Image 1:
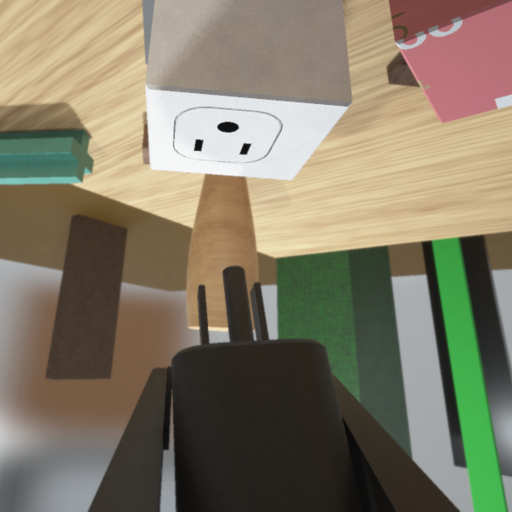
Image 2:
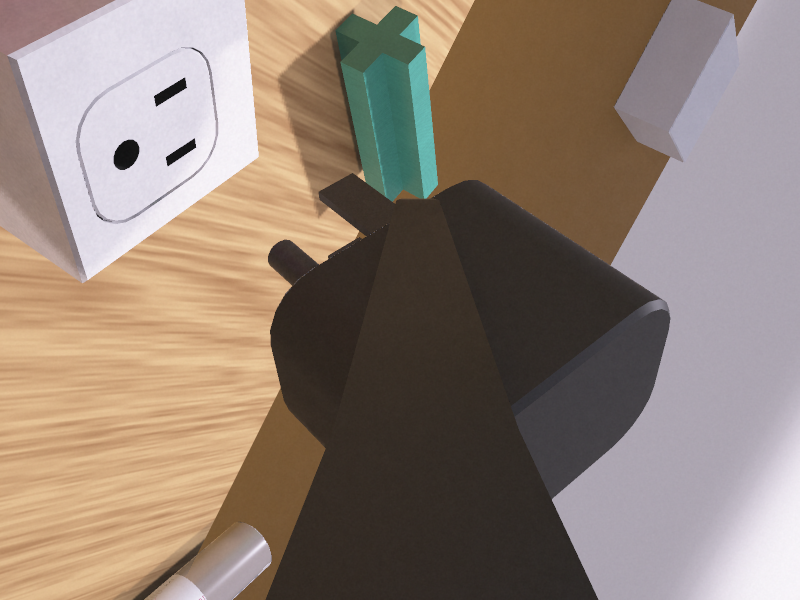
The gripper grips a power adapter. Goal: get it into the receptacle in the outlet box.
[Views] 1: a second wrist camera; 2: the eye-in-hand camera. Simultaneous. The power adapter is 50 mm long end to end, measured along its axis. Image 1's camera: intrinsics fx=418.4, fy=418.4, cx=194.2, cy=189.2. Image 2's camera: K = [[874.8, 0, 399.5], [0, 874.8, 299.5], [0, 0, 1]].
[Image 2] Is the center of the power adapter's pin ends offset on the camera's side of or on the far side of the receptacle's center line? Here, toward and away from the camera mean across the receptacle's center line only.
Camera's side
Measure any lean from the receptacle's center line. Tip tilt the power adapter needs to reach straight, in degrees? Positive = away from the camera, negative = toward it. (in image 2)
-12°
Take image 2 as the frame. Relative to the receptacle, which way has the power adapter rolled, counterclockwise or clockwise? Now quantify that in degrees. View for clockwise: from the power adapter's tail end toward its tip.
2° counterclockwise
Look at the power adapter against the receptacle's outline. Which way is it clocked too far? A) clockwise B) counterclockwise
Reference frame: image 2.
B
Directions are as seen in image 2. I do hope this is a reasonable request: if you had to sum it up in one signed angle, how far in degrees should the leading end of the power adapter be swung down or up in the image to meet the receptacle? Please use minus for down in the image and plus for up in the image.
-7°
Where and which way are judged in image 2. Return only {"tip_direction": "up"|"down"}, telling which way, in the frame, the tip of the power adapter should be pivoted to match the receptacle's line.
{"tip_direction": "down"}
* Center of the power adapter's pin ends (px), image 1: [230, 279]
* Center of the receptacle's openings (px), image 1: [224, 138]
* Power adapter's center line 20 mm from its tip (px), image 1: [241, 375]
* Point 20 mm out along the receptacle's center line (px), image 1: [222, 211]
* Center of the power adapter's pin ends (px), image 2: [311, 233]
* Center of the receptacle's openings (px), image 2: [153, 137]
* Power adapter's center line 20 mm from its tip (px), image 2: [398, 305]
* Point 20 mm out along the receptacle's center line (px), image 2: [241, 188]
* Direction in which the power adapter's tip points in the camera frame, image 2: [-0.65, -0.53, 0.55]
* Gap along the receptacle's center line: 36 mm
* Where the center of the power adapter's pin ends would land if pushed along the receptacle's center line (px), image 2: [142, 134]
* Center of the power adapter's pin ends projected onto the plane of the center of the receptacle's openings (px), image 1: [233, 135]
